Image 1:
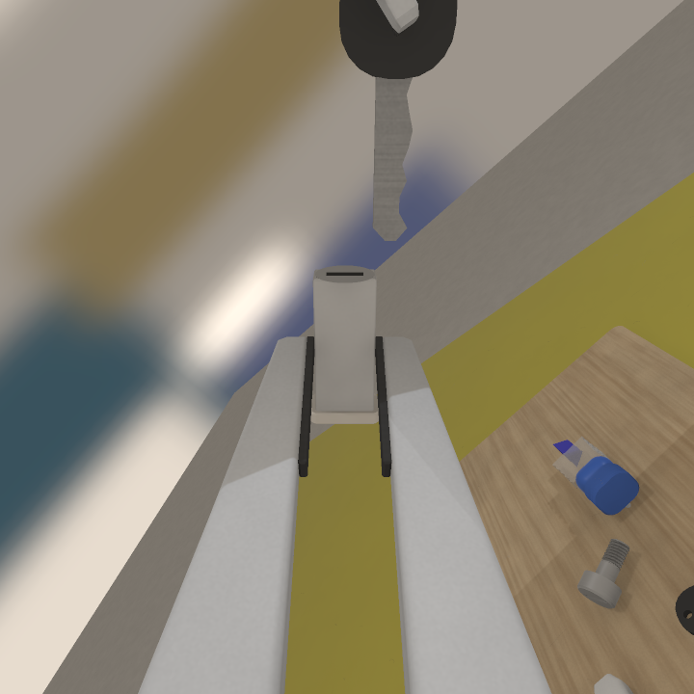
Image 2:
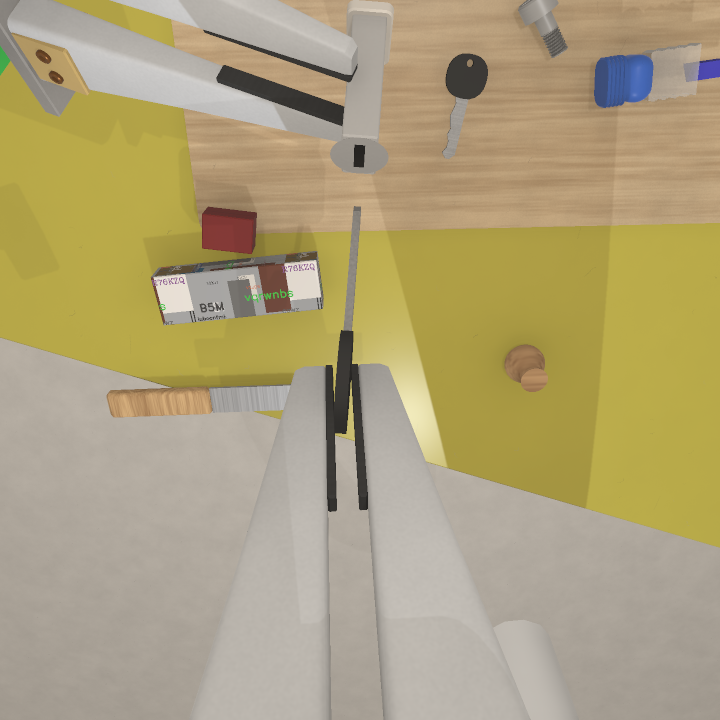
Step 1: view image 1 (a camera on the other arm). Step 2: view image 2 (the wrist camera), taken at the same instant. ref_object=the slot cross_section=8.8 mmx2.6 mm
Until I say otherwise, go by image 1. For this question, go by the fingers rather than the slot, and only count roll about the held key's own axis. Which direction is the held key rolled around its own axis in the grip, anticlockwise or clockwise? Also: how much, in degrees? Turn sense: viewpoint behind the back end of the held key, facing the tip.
0 deg
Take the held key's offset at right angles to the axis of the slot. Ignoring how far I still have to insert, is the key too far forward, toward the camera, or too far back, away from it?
It's too far back.
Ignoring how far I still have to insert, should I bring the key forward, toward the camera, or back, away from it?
I should bring it forward.
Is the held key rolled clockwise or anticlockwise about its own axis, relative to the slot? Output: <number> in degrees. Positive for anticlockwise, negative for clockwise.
1
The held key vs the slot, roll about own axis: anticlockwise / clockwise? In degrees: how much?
anticlockwise, 1 deg
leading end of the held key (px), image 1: (390, 240)
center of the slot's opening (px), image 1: (344, 274)
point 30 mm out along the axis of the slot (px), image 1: (344, 139)
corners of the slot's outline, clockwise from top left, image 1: (326, 272), (363, 272), (363, 275), (326, 275)
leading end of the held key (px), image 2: (357, 208)
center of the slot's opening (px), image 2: (359, 156)
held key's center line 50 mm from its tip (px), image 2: (342, 401)
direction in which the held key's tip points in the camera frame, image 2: [0.07, -0.96, 0.28]
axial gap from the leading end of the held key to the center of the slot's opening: 8.0 mm
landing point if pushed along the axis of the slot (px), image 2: (359, 181)
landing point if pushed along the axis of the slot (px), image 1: (389, 273)
